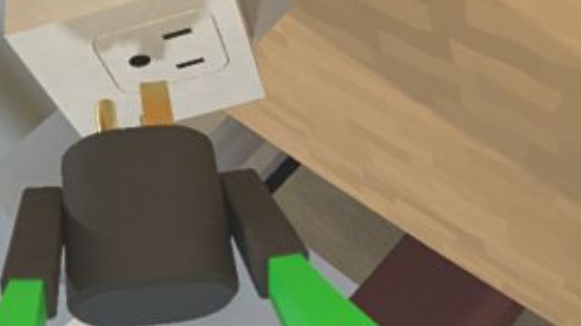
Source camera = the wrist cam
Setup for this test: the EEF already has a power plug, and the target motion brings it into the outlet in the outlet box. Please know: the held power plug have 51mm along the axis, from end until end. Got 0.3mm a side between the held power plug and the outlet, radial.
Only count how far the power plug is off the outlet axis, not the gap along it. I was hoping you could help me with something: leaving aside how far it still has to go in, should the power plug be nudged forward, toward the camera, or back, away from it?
forward
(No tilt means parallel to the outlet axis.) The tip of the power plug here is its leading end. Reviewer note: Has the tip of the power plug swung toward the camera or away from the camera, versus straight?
The tip has swung 3° away from the camera.
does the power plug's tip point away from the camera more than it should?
yes
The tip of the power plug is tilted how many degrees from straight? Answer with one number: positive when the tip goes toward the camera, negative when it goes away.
-3°
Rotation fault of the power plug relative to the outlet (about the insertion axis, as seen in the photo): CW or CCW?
CW
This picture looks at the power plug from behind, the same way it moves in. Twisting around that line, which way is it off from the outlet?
Clockwise.
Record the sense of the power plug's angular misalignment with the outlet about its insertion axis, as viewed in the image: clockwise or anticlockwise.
clockwise
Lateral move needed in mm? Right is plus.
9.0 mm
